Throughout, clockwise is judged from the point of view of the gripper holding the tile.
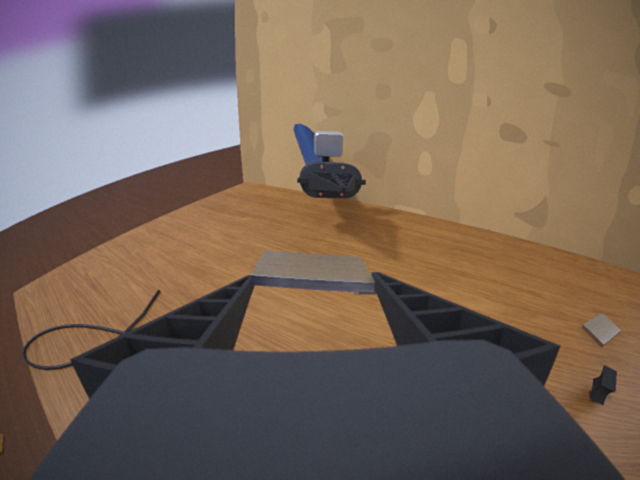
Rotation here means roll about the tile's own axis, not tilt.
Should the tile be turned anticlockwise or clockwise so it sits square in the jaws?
anticlockwise

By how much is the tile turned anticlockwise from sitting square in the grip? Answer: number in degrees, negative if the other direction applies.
-5.5
